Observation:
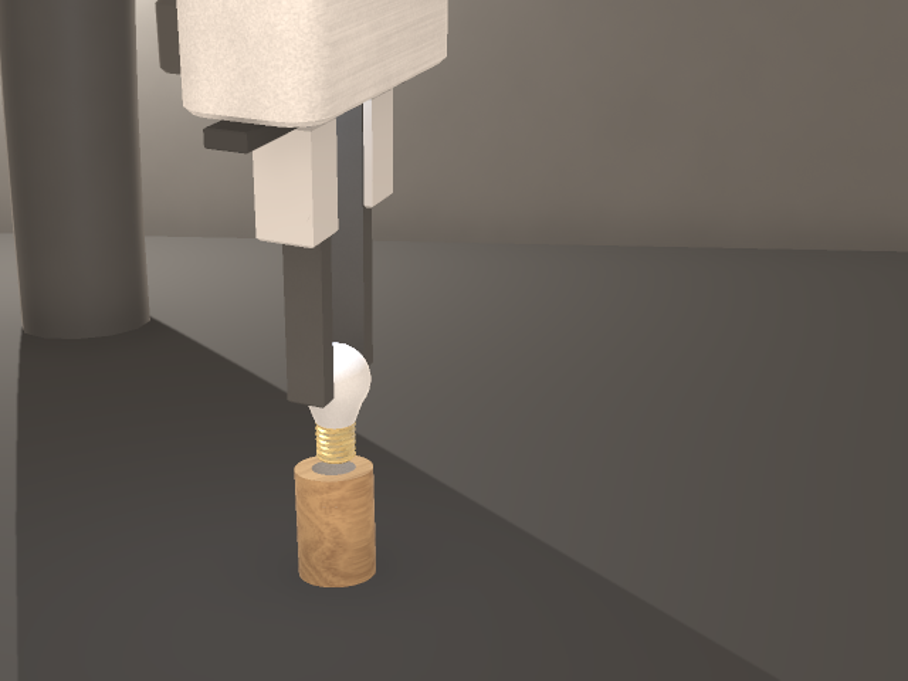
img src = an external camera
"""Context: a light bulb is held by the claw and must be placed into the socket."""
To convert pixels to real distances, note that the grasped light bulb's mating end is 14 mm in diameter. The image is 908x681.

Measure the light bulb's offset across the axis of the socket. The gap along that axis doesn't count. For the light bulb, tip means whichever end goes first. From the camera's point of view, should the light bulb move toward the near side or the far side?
Toward the near side.
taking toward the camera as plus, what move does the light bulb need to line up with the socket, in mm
+4.5 mm
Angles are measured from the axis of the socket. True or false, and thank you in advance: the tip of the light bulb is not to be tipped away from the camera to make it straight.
True
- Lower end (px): [335, 455]
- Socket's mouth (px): [333, 467]
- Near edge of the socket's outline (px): [334, 475]
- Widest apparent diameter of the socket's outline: 44 px
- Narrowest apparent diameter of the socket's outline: 15 px
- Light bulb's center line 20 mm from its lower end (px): [334, 403]
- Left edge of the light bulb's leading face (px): [316, 456]
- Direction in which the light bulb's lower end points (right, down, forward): [-0.02, 0.92, 0.40]
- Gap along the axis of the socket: 2.7 mm
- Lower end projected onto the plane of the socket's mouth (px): [336, 462]
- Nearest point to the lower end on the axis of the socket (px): [333, 460]
